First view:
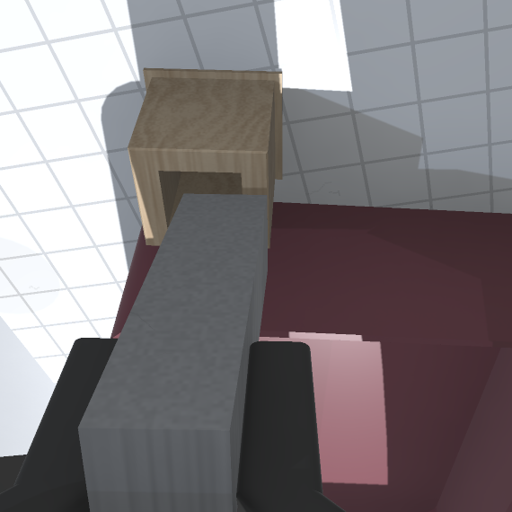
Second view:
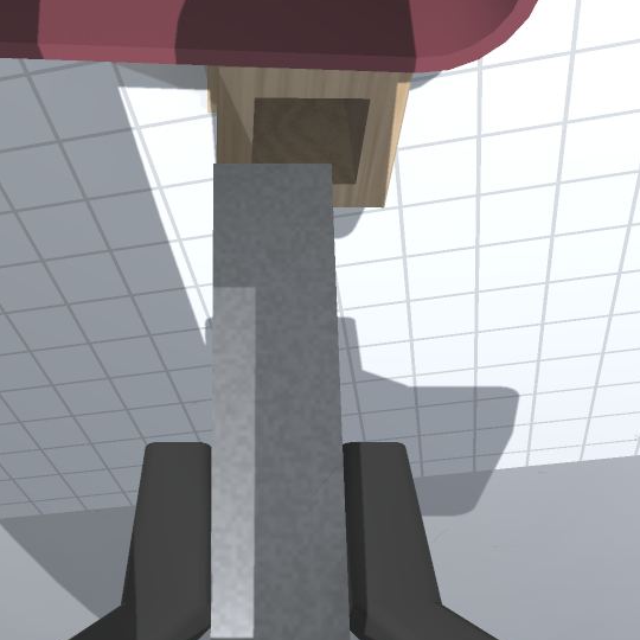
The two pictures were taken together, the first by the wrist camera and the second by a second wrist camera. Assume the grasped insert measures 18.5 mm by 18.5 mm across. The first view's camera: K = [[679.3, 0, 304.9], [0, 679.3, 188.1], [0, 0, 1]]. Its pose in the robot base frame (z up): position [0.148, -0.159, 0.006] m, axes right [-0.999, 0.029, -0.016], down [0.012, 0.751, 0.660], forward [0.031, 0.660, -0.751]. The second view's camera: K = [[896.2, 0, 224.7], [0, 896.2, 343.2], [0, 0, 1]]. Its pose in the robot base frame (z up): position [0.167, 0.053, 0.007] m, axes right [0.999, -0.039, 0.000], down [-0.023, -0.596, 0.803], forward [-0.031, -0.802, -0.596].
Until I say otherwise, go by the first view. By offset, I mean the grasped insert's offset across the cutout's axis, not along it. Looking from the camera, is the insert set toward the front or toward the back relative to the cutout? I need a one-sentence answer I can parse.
It is set toward the front.

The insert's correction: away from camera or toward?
Away from the camera.

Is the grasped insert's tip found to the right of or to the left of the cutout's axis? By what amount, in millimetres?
right, 6.5 mm

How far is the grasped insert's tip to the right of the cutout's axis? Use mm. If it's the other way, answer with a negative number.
6.5

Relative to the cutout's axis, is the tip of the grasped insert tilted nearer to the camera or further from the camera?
further
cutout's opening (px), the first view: (202, 202)
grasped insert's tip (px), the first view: (226, 231)
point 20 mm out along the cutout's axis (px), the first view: (191, 264)
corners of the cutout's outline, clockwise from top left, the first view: (158, 170), (241, 172), (244, 231), (167, 229)
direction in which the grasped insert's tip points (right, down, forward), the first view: [0.01, -0.38, 0.92]
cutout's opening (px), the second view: (307, 143)
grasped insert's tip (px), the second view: (269, 191)
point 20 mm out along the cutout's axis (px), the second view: (314, 227)
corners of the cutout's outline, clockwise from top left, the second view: (254, 97), (370, 98), (355, 184), (250, 183)
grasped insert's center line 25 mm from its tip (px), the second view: (271, 333)
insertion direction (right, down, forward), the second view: [0.00, -0.80, 0.60]
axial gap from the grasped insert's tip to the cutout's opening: 10.8 mm
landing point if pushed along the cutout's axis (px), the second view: (267, 147)
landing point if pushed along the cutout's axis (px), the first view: (231, 199)

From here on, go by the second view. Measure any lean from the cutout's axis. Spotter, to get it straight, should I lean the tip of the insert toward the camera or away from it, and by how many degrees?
Away from the camera, 19°
